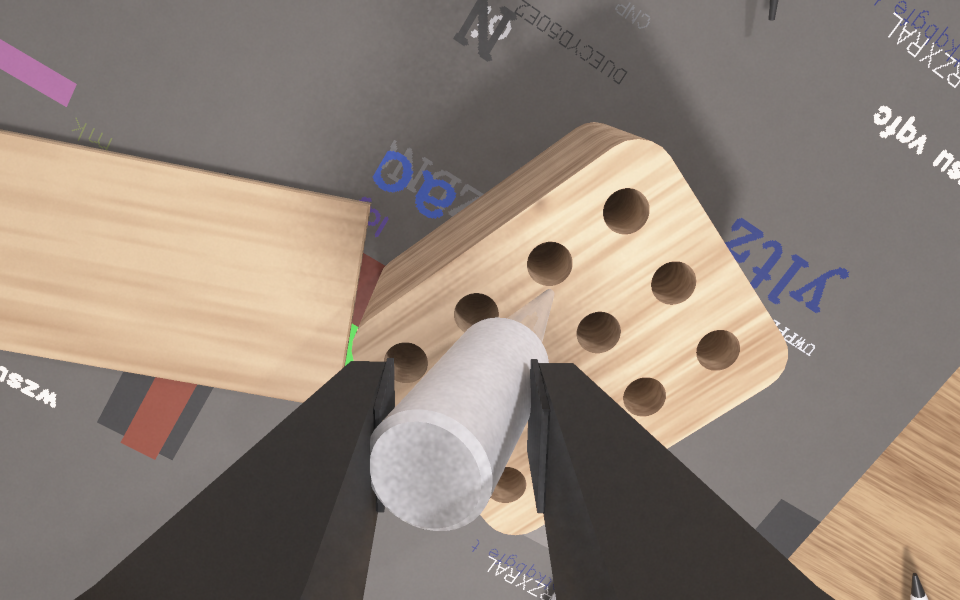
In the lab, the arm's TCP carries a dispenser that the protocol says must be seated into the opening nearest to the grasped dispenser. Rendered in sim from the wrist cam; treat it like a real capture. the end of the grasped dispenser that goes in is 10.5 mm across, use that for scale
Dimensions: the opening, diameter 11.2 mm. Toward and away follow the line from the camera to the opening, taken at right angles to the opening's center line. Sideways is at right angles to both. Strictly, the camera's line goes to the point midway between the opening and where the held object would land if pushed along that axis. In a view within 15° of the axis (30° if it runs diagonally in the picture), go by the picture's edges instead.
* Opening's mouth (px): (549, 264)
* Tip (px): (549, 293)
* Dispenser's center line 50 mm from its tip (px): (487, 383)
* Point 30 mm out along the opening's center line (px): (566, 301)
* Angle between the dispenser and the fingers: 16.9°
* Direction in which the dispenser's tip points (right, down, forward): [0.27, -0.27, 0.92]

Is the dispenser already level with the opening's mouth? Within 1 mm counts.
No
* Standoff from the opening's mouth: 24.4 mm
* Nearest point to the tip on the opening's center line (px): (562, 293)
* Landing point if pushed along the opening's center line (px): (538, 264)

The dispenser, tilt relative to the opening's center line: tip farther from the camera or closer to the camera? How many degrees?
Farther, 8.0°

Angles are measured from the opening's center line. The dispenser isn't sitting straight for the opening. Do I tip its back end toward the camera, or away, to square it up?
Away
